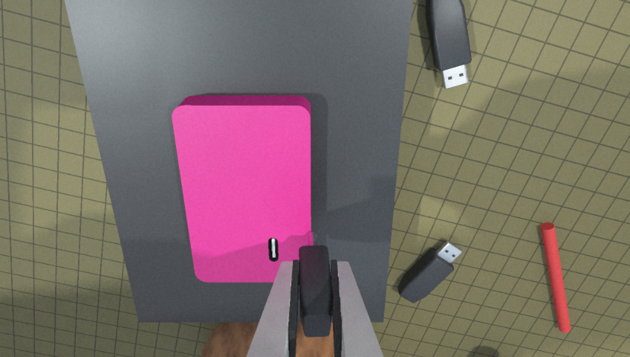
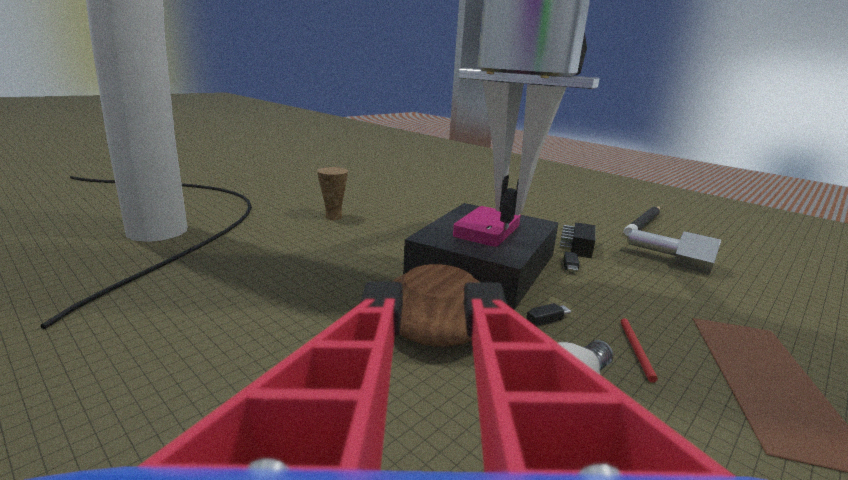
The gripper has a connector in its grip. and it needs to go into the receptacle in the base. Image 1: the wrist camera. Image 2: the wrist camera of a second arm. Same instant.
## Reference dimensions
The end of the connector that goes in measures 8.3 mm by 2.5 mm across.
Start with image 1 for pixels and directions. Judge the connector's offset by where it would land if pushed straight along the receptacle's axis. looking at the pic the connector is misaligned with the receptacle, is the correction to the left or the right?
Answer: to the left
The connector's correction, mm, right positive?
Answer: -11.4 mm
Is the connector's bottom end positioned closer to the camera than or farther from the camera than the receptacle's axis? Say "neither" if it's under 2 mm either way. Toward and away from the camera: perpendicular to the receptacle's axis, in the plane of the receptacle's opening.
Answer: Closer
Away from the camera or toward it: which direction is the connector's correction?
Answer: Away from the camera.
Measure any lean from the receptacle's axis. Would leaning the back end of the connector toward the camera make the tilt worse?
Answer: No
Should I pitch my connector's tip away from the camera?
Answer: Yes.
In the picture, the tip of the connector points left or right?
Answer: left
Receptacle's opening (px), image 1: [273, 249]
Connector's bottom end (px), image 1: [312, 242]
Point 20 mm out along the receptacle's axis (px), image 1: [266, 295]
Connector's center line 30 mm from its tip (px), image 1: [317, 325]
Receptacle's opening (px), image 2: [489, 227]
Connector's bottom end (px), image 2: [505, 228]
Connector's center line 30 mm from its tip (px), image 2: [511, 190]
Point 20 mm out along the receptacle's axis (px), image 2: [492, 201]
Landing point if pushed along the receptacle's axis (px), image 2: [505, 229]
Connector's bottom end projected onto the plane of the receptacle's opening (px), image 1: [312, 241]
